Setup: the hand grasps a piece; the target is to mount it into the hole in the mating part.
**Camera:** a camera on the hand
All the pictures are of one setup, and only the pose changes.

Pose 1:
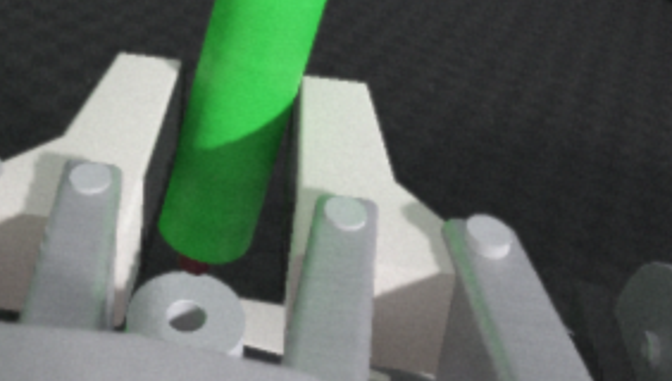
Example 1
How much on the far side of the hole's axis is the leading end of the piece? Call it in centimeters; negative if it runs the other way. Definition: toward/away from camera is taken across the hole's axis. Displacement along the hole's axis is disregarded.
-0.17

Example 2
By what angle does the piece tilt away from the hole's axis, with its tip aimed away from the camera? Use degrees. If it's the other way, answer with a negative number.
1

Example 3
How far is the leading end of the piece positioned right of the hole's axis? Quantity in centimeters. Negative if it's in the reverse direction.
0.05
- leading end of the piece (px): (193, 263)

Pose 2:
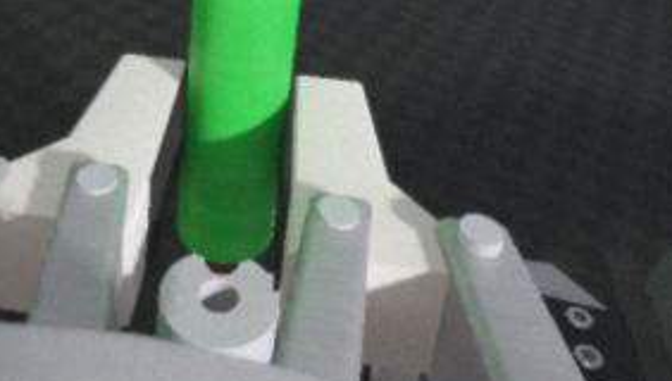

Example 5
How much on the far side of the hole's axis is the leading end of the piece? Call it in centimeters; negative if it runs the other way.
0.00

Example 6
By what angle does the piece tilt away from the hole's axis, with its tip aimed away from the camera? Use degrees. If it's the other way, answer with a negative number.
0

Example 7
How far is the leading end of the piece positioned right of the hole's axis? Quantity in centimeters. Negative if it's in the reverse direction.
0.00
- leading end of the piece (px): (222, 262)

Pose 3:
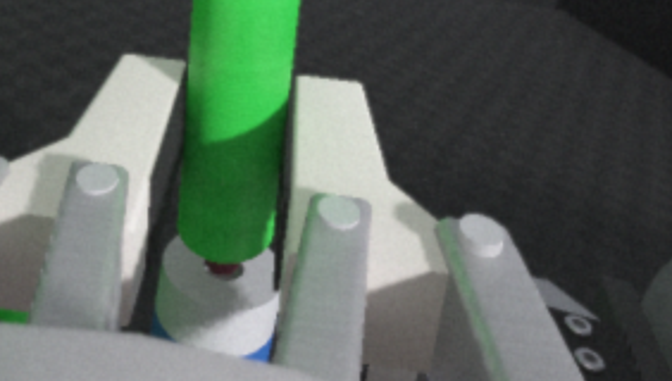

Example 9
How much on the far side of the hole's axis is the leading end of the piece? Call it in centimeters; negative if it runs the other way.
-0.01

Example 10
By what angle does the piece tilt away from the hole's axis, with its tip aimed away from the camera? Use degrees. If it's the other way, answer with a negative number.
8

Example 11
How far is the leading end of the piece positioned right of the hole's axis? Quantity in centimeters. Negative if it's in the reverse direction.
-0.03
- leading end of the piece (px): (222, 262)

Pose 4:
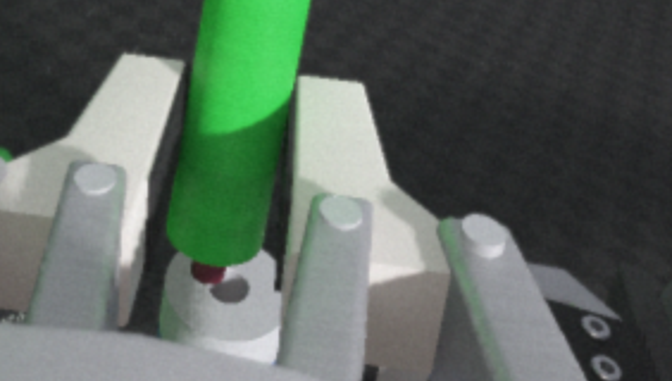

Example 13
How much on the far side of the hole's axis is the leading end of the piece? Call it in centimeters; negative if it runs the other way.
0.09

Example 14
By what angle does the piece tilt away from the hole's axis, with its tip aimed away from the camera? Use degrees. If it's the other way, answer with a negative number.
-8

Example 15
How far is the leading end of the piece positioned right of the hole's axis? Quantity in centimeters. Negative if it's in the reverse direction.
-0.35
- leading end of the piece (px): (207, 273)

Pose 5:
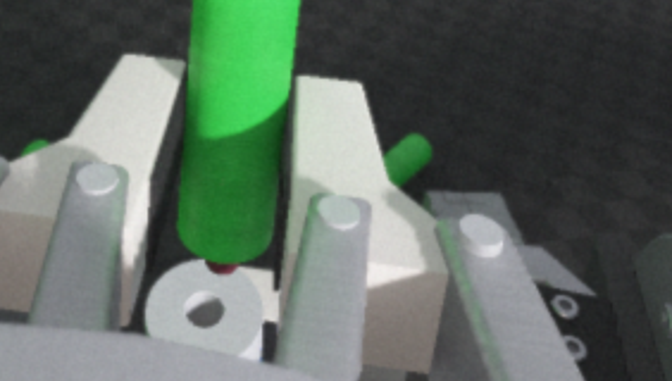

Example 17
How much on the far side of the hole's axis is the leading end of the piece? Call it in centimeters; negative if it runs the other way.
-0.03

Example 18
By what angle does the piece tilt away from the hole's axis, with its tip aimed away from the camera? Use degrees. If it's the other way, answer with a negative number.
-6

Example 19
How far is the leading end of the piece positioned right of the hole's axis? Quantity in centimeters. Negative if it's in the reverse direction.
0.28
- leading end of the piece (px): (222, 262)

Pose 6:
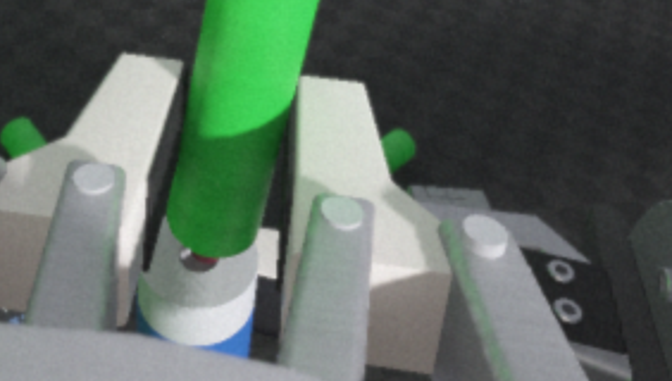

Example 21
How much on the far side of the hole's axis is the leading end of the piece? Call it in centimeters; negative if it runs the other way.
0.05

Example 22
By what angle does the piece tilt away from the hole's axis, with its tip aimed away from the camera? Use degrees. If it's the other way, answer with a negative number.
0

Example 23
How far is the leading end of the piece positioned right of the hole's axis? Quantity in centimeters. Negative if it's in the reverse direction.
0.11
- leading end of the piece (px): (206, 250)

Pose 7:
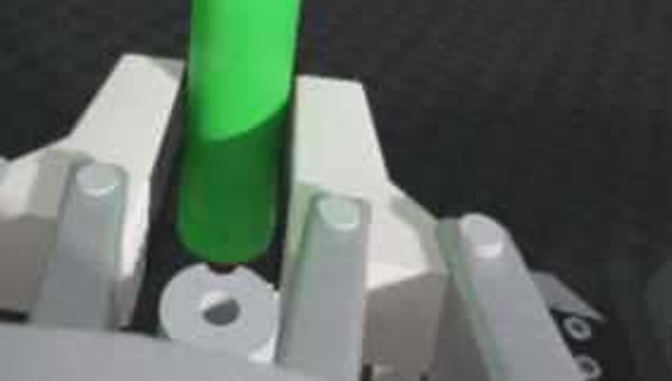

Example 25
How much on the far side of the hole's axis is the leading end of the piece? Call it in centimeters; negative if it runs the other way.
-0.01

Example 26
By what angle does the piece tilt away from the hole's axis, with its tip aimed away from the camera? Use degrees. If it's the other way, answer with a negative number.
0

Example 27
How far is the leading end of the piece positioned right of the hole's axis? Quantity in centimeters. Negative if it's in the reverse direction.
-0.03
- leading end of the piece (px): (222, 262)

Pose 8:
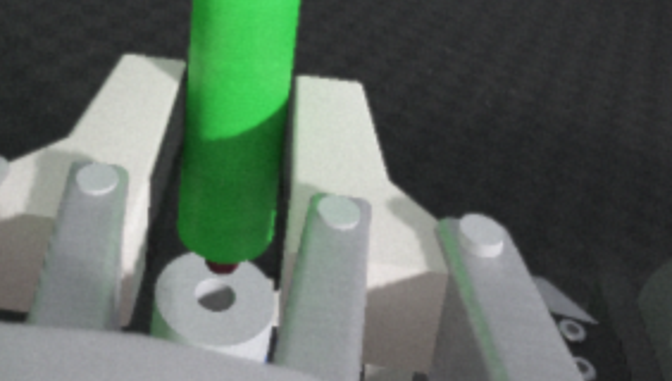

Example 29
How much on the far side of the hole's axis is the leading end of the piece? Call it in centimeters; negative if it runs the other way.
0.00

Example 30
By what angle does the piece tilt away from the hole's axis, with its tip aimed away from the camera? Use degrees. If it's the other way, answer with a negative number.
2

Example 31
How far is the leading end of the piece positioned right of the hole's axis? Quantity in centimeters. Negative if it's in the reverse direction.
0.03
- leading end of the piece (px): (222, 262)
